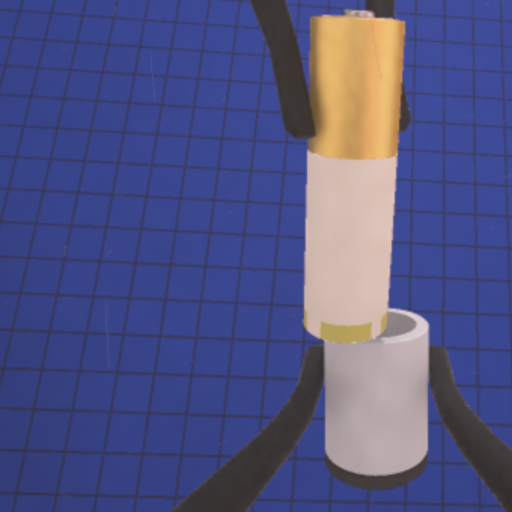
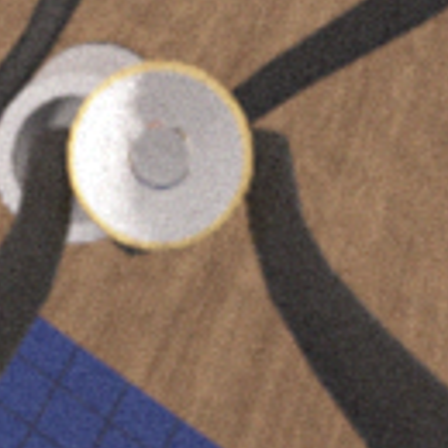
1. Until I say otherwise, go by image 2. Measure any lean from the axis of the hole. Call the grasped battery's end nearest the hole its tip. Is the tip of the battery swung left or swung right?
It's swung left.
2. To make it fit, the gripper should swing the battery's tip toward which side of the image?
Right
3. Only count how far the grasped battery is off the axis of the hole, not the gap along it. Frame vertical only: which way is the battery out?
Toward the top
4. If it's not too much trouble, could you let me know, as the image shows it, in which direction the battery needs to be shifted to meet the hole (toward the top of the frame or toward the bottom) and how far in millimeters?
Toward the bottom of the frame, 6.4 mm
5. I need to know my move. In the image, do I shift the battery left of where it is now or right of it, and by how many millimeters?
Left of it, 13.3 mm
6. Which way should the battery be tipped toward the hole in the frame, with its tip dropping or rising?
rising
